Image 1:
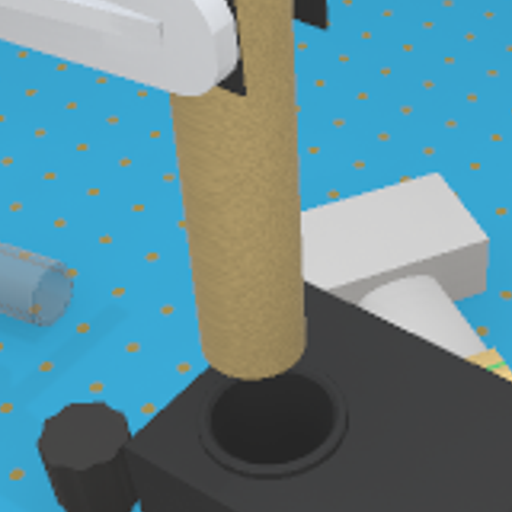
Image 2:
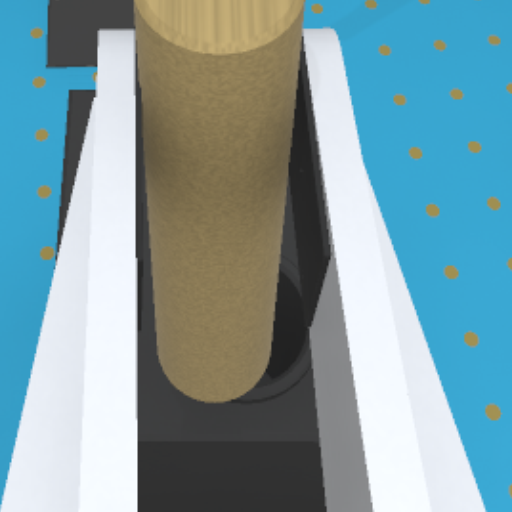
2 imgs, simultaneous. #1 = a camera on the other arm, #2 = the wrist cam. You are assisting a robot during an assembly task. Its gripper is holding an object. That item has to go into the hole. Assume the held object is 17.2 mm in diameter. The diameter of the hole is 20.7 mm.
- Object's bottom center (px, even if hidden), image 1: (253, 345)
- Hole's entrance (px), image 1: (272, 413)
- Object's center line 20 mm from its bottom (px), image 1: (246, 252)
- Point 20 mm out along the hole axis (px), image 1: (261, 328)
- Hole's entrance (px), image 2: (243, 316)
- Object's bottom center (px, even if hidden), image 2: (213, 345)
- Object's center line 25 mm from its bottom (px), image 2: (215, 270)
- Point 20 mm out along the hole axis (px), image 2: (253, 260)
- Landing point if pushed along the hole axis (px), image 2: (211, 363)
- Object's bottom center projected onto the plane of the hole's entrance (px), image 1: (258, 375)
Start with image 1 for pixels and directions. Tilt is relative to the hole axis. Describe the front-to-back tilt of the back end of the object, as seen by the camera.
Leaning away from the camera
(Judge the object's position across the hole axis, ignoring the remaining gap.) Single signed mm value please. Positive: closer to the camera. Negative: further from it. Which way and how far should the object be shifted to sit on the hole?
9.0
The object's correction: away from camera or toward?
Toward the camera.
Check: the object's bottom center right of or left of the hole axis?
Left
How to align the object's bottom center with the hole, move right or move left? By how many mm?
1.5 mm right
